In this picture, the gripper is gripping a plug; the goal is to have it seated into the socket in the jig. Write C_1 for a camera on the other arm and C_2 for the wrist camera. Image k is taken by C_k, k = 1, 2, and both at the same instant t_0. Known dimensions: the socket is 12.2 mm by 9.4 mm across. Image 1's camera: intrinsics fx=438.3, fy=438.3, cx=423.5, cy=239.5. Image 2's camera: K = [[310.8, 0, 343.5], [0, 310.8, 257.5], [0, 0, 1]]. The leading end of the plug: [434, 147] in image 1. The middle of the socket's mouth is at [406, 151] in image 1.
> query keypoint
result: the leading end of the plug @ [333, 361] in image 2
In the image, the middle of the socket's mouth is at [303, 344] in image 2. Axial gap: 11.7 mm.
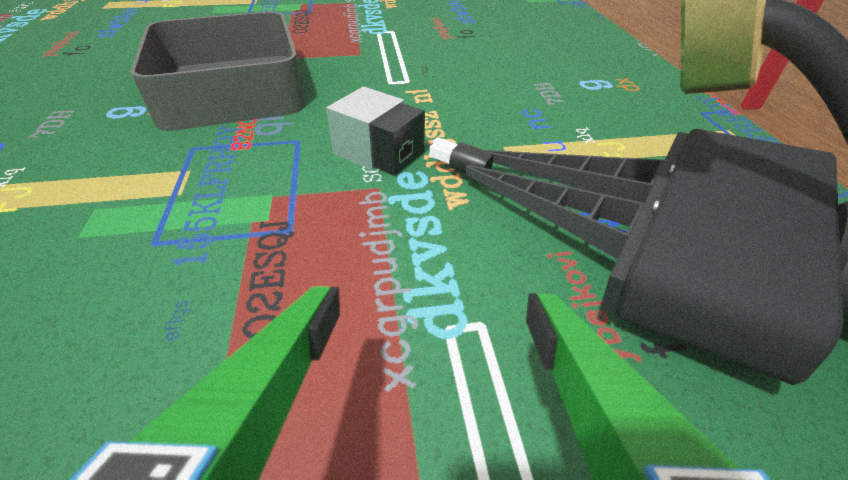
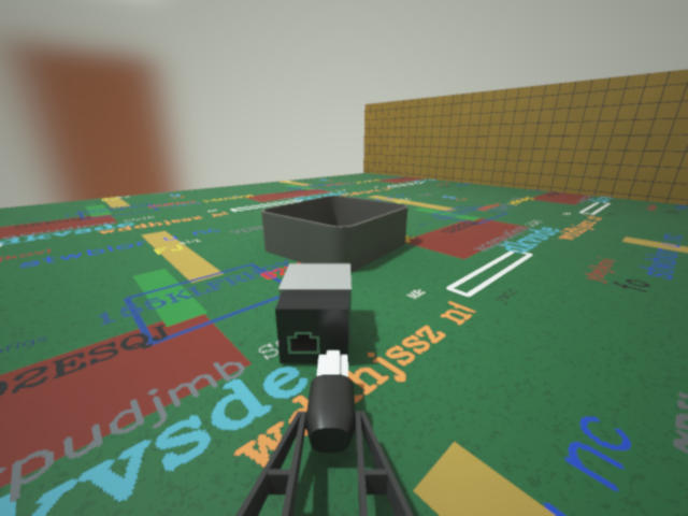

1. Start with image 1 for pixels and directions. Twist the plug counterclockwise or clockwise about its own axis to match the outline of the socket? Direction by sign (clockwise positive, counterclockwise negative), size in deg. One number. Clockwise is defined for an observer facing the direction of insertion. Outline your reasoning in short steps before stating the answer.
Across its tip, its midline runs from [434, 153] to [434, 140]
Matched to the socket, that would run from [434, 153] to [434, 140]
So it's rolled about 0°
=> 0
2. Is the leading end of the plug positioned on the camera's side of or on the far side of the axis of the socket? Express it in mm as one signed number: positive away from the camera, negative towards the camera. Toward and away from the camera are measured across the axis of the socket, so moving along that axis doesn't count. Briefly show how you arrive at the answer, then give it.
Image 1: tip at [434, 147], socket at [406, 151]
Image 2: tip at [333, 361], socket at [303, 344]
Let g be the gap along the axis, d the offset away from image 1's camera, and s the offset downward in image 1
s ≈ -8.7 mm
In image 1 it looks 15.5 mm out along the axis: 0.87 g + 0.49 d + 0.01 s = 15.5
In image 2 it looks 13.6 mm across the axis (right is positive): 0.91 d - 0.42 s = 13.6
Solving: g = 11.8 mm, d = 10.9 mm
=> 10.9
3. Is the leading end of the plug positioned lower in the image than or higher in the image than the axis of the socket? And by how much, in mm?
higher, 8.7 mm
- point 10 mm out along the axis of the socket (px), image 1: [419, 157]
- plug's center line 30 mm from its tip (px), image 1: [477, 162]
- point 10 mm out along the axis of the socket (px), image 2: [300, 359]
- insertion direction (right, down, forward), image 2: [0.00, -0.36, 0.93]
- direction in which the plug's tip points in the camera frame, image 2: [0.00, -0.36, 0.93]
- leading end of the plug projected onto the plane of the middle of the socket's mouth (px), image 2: [334, 344]
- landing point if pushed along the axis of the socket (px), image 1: [418, 141]
